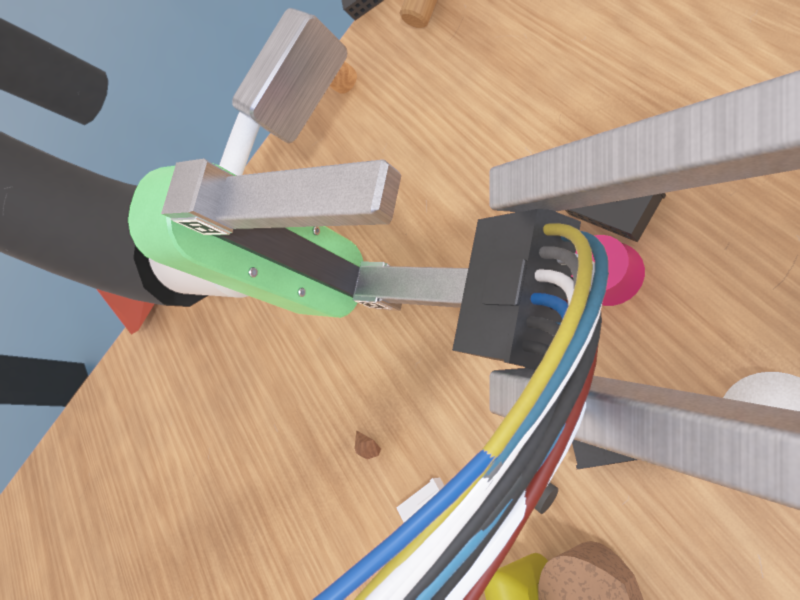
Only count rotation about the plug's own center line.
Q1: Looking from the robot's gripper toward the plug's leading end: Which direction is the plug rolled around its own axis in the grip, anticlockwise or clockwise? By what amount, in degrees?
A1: 13 degrees clockwise
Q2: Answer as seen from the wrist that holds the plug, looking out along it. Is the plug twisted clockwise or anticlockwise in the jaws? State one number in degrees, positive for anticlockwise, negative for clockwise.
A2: -13
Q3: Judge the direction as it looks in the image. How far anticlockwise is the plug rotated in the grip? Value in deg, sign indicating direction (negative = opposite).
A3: -13
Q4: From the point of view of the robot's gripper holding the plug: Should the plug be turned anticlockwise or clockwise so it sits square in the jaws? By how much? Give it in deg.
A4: 13 degrees anticlockwise
